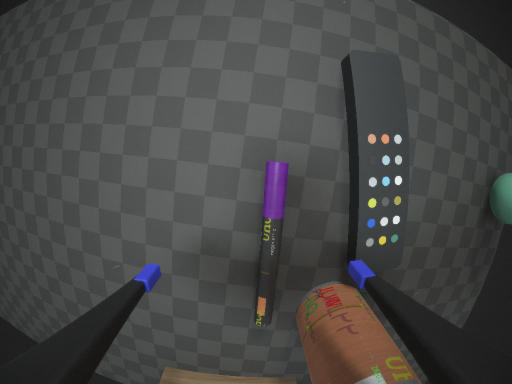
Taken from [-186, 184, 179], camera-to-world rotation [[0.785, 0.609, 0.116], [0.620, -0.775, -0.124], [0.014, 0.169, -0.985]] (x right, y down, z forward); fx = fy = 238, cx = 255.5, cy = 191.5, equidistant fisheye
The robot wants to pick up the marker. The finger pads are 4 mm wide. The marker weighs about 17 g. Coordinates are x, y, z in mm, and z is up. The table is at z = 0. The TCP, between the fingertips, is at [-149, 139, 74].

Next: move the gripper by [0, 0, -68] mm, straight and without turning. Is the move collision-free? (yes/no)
yes
